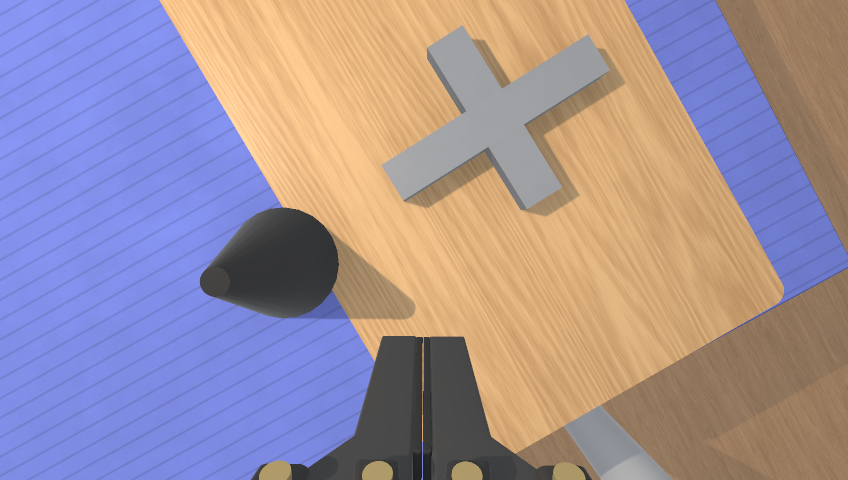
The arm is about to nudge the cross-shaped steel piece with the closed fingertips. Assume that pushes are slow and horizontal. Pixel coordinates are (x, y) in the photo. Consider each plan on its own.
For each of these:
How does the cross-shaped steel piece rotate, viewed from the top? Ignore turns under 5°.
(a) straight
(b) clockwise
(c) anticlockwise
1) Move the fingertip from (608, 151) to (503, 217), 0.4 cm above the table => b
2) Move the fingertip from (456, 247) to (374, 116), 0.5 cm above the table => b
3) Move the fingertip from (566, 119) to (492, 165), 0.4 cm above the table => b
